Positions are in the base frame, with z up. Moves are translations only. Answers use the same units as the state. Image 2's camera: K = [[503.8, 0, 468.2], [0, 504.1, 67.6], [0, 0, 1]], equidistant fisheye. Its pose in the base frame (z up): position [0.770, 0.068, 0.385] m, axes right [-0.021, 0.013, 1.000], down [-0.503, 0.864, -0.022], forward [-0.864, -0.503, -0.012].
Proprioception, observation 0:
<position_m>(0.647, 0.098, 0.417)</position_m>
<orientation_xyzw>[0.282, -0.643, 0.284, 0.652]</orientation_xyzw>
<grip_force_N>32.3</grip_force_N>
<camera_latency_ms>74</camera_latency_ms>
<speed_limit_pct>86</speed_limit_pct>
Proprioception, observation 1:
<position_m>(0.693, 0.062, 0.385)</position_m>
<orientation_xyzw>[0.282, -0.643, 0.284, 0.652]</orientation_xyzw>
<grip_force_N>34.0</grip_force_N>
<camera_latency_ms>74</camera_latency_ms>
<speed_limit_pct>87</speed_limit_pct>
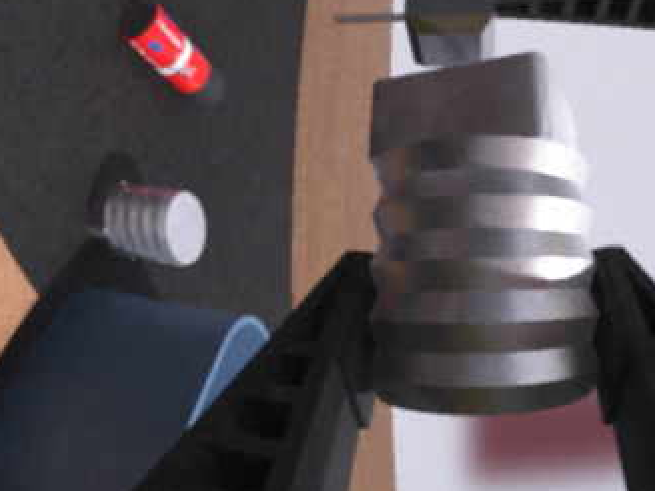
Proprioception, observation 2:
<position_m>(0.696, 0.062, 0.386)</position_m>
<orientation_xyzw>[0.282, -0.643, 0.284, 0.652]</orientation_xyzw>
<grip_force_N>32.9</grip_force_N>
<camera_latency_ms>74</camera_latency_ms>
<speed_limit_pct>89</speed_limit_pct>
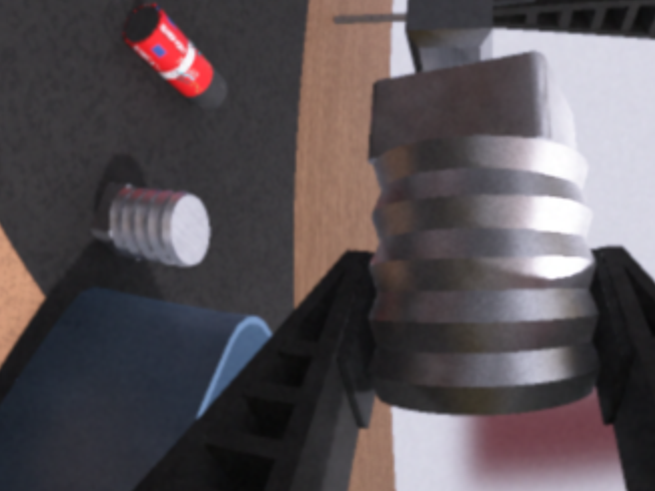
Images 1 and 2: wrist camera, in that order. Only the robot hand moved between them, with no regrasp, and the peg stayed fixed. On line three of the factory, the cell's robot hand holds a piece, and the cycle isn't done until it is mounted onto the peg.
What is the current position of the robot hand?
(0.696, 0.062, 0.386)

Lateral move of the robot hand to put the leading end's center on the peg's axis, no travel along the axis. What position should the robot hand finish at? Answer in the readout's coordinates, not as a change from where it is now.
(0.696, 0.062, 0.382)

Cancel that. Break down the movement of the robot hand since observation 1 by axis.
(0.003, 0.000, 0.001)
